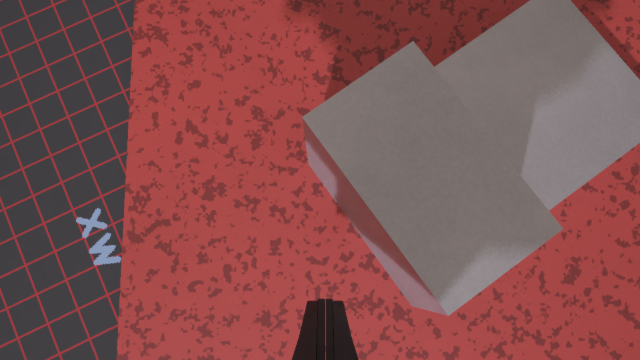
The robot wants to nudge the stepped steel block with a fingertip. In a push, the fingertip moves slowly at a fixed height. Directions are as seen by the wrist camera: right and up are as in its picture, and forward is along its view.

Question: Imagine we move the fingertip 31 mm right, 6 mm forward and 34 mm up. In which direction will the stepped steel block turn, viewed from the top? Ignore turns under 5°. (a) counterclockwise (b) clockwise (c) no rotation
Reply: c

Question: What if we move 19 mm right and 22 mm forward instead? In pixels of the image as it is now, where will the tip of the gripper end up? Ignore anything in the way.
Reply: (388, 293)

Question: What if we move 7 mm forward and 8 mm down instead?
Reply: (326, 333)

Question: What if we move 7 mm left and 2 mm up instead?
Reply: (298, 302)
